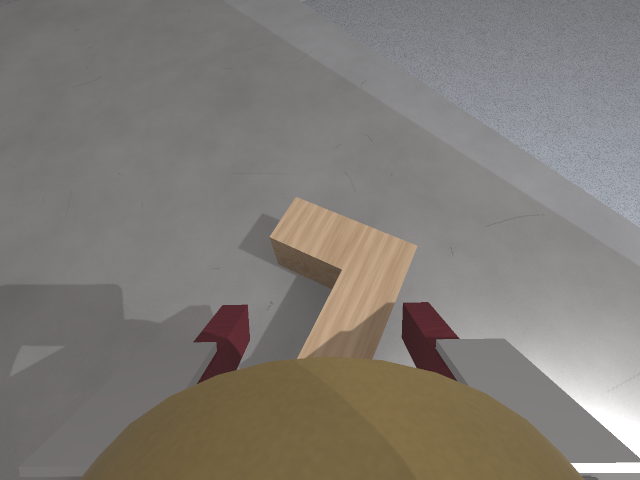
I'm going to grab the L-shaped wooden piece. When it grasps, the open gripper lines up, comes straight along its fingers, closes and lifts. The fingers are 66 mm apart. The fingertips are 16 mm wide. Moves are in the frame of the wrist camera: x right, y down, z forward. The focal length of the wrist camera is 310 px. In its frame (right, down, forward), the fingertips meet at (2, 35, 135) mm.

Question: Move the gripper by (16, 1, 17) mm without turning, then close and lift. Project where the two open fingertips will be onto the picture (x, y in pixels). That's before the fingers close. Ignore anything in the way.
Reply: (290, 313) and (425, 312)

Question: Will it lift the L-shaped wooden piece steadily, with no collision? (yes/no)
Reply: yes

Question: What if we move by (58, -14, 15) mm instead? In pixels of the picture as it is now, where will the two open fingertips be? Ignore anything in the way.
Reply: (376, 283) and (512, 281)

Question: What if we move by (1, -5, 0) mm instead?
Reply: (252, 308) and (403, 306)

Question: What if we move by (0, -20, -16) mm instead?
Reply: (240, 278) and (412, 275)

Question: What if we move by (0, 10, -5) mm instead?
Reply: (247, 347) and (404, 345)

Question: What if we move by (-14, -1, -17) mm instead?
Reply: (202, 328) and (375, 326)
